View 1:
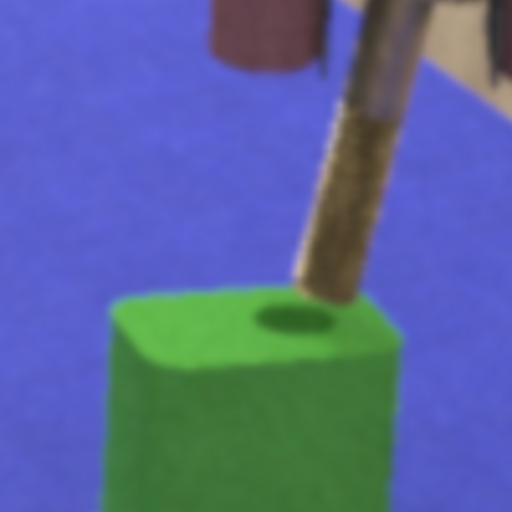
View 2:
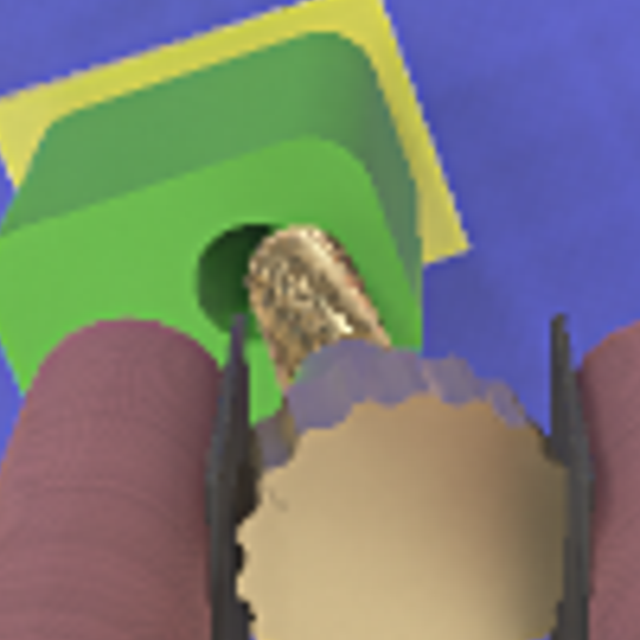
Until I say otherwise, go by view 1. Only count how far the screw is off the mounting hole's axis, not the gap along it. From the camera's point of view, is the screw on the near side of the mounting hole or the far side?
The far side.

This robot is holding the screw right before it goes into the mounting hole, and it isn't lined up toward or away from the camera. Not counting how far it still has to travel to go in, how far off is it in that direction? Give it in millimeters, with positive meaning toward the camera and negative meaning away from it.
-2 mm

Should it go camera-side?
Yes.

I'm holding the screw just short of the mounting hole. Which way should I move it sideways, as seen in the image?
Left.

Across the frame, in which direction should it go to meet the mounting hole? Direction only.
left

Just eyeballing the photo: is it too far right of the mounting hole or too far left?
It's too far right.

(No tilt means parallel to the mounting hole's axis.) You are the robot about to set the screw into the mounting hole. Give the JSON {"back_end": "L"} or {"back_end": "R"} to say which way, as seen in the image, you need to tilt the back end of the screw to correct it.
{"back_end": "L"}

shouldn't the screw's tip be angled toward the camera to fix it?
no

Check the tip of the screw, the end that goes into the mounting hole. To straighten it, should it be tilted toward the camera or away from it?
Away from it
